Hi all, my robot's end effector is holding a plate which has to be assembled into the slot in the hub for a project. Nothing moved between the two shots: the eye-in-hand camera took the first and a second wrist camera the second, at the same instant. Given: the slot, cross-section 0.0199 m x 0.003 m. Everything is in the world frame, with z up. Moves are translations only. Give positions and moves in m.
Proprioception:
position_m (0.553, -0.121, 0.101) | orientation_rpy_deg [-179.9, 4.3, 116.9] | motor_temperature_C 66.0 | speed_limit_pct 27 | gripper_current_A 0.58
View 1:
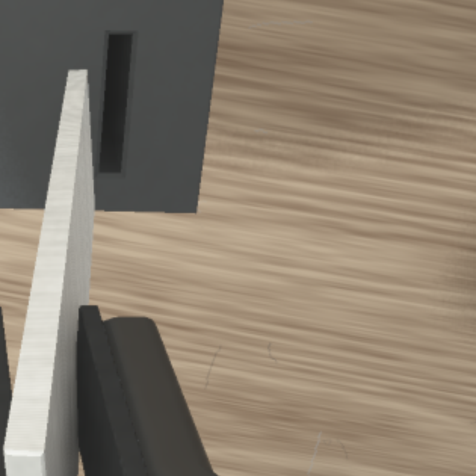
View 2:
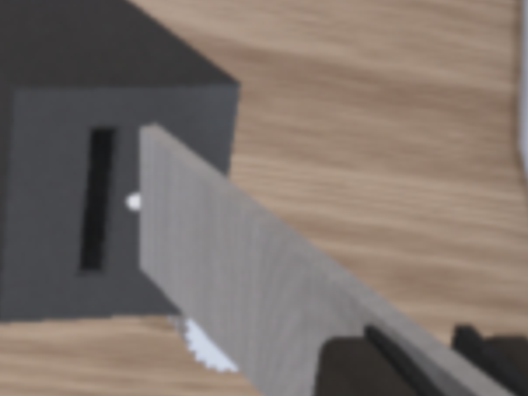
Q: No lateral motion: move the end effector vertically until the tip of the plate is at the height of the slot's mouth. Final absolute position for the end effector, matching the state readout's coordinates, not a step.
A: (0.553, -0.121, 0.097)
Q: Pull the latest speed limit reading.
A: 27%
